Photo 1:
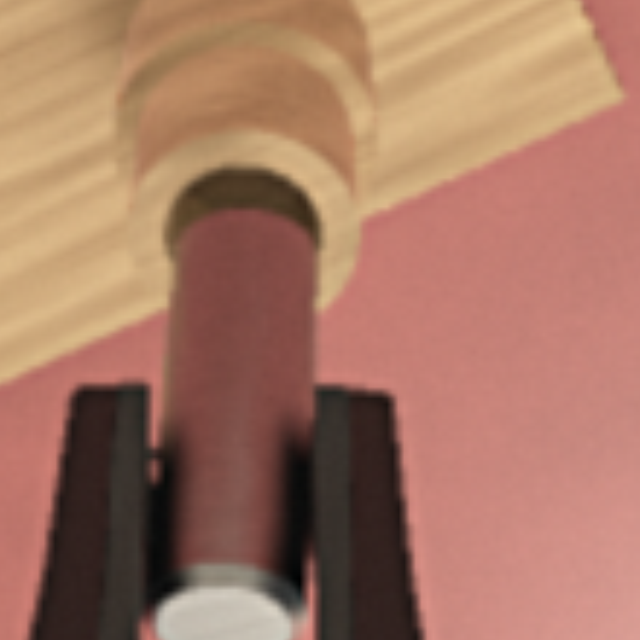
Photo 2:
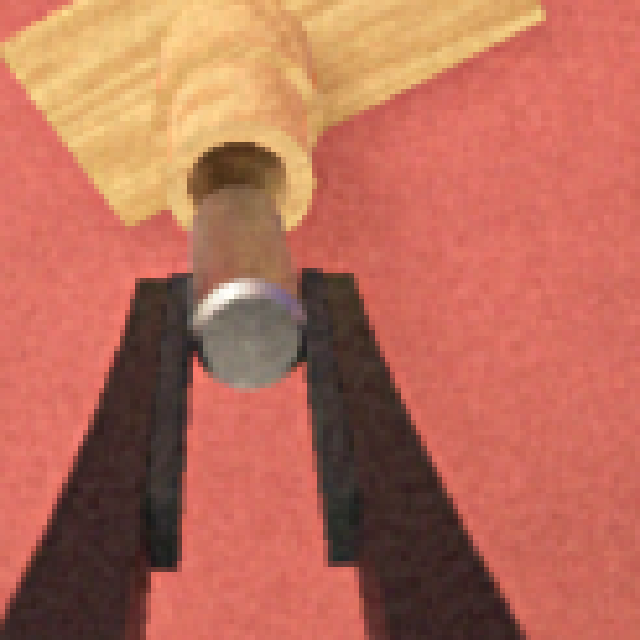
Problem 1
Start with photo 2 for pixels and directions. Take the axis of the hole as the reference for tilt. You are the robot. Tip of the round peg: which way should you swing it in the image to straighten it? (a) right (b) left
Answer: a

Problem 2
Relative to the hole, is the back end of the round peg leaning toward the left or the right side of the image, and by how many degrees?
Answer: Toward the right side, 2 degrees

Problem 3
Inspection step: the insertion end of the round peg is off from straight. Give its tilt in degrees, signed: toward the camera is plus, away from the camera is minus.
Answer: -17°

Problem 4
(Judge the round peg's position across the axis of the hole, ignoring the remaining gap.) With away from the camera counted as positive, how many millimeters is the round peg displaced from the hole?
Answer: 2.0 mm
